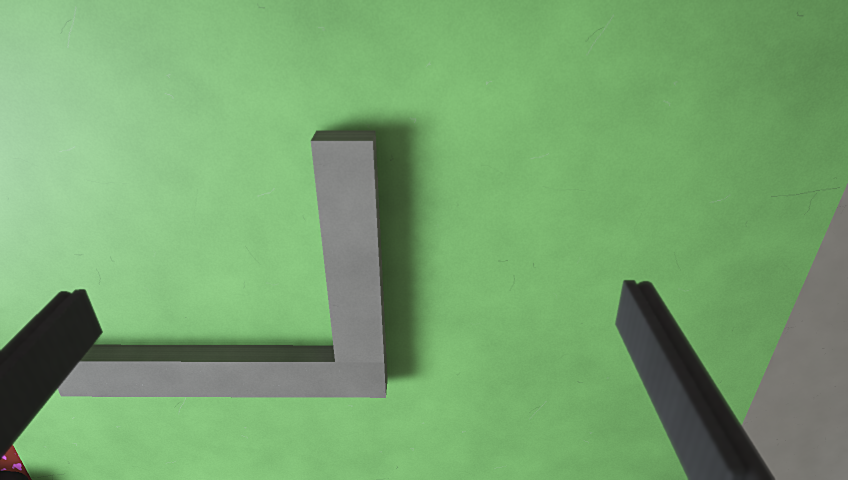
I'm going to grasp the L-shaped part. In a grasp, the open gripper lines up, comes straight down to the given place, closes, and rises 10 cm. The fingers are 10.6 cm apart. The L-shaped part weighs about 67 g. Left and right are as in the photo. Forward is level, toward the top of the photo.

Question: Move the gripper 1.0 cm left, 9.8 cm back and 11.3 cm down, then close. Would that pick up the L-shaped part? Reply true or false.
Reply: true

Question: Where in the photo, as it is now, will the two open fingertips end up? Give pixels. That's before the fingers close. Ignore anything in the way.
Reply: [264, 329] and [487, 326]

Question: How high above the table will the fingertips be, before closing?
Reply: 0.3 cm

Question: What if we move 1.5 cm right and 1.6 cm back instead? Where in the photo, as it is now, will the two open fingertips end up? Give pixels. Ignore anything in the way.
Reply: [184, 368] and [673, 361]

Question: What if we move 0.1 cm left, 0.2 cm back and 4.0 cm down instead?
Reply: [172, 224] and [567, 217]

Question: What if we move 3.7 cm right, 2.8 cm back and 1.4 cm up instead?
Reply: [276, 461] and [793, 455]

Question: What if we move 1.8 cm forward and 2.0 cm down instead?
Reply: [120, 189] and [604, 179]
